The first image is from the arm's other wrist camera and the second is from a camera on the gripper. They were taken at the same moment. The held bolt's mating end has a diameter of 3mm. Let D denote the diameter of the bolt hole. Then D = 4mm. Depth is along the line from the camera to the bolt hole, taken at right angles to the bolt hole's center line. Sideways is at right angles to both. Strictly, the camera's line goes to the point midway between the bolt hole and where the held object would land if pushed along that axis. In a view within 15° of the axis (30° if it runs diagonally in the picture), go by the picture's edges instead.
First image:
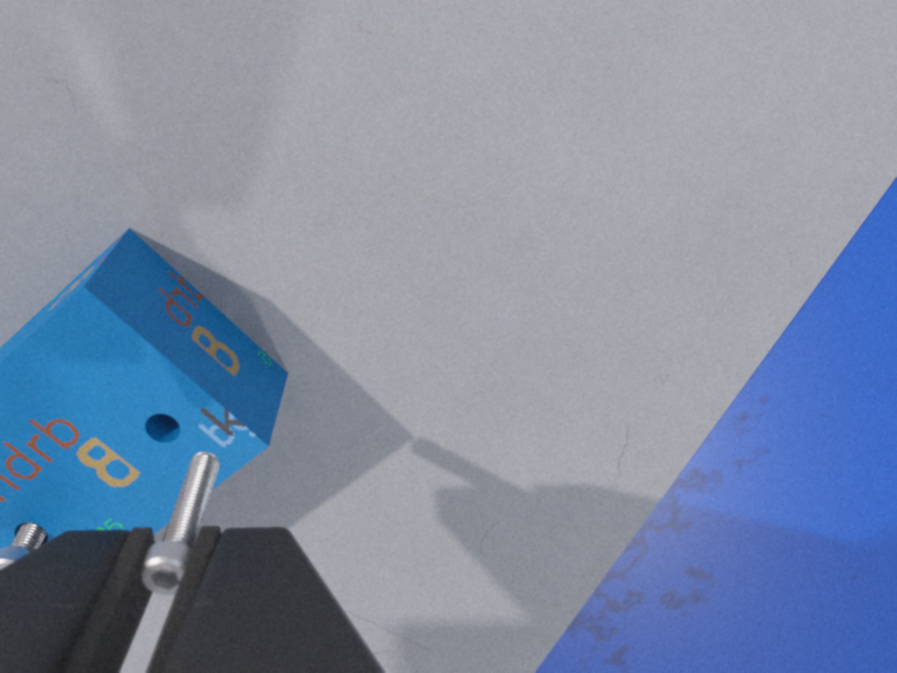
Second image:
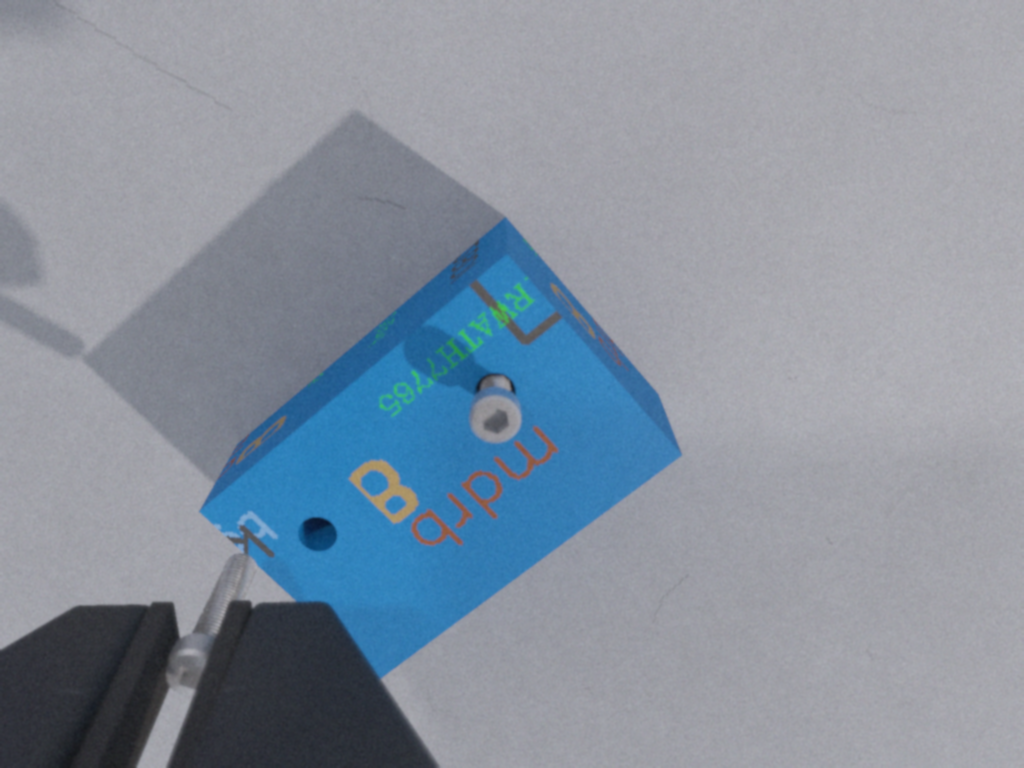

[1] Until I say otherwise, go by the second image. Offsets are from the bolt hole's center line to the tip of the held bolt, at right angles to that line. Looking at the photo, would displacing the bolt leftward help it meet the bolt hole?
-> No

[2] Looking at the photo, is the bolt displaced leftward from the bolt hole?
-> Yes
